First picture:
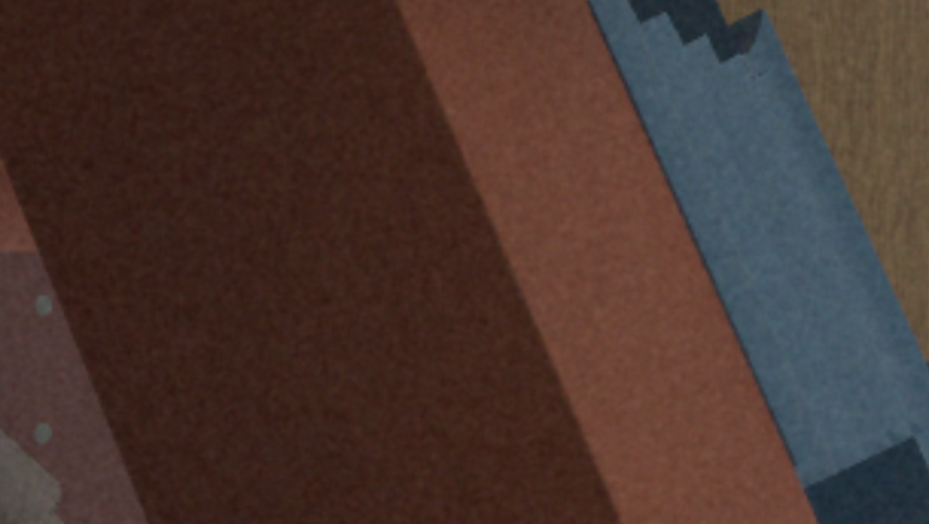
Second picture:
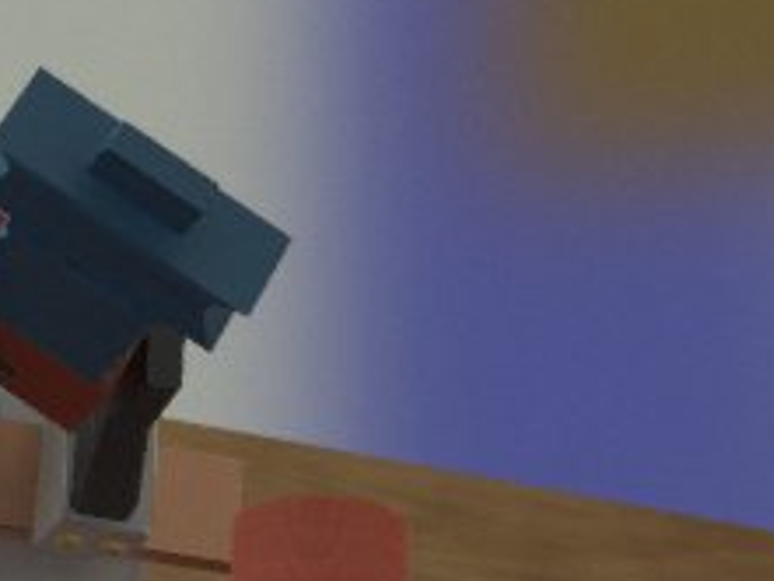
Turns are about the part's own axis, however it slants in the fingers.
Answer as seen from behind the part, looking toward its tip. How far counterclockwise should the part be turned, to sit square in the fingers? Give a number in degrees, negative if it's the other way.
-25
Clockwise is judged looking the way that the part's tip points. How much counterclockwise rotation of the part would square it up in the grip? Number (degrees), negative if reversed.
-25
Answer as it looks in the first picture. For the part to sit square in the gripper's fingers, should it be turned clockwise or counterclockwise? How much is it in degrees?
Clockwise, 25°
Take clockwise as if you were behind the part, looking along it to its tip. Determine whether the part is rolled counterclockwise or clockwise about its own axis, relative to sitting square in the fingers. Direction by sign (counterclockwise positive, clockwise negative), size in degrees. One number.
25
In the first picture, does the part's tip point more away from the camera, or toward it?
Away
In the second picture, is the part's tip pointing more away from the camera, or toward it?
Toward
